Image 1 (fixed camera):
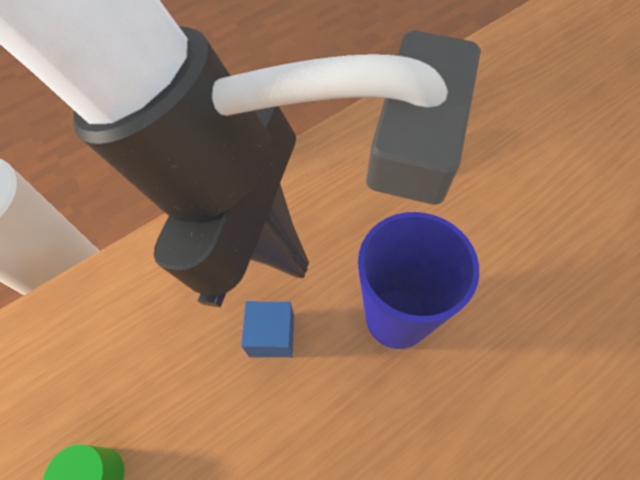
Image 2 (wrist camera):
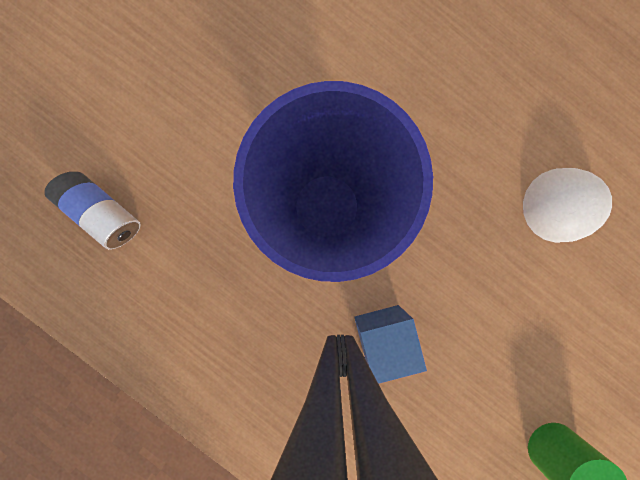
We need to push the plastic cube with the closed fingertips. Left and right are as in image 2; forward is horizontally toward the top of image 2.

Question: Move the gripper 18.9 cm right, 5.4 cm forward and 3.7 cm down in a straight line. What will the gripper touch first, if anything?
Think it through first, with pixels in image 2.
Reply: Path of the gripper's tip: (340, 339) to (637, 231)
Height above the table: 6.3 cm to 2.6 cm
Nothing is in the way.
Answer: Nothing
